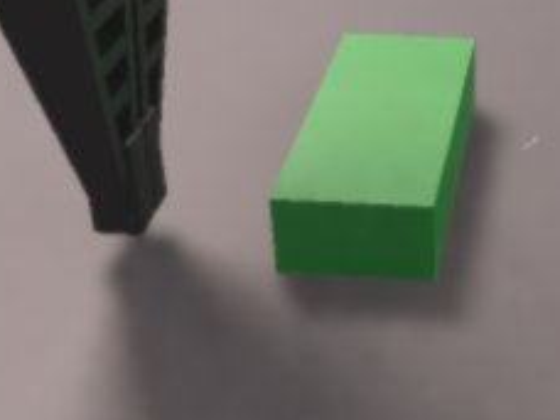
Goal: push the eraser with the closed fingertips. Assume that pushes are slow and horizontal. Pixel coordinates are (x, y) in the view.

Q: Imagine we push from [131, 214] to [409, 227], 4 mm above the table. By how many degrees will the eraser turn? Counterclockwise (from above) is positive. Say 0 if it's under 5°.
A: 34
